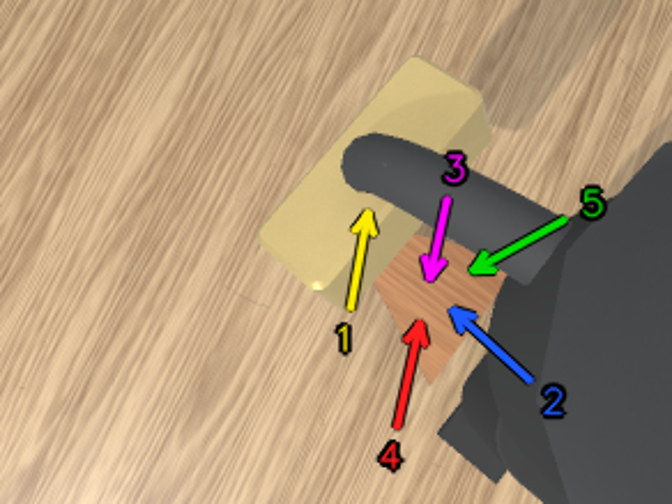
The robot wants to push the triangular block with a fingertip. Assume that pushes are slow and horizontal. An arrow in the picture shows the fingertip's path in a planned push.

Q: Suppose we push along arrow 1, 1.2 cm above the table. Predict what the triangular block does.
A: It slides, and turns clockwise by about 20° (seen from above).
